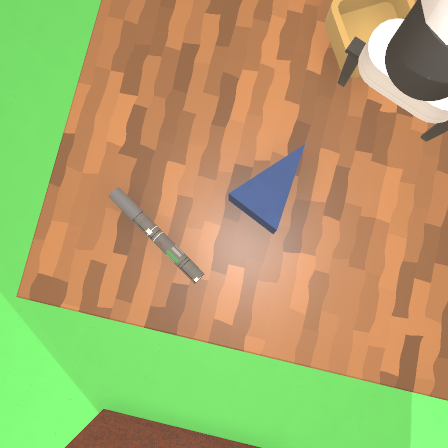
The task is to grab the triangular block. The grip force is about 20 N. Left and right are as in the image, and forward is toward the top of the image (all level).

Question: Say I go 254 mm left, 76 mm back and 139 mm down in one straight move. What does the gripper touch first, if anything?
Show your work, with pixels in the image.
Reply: Path of the gripper's tip: [382, 110] to [117, 220]
Height above the table: 161 mm to 22 mm
Nothing is in the way.
Answer: Nothing
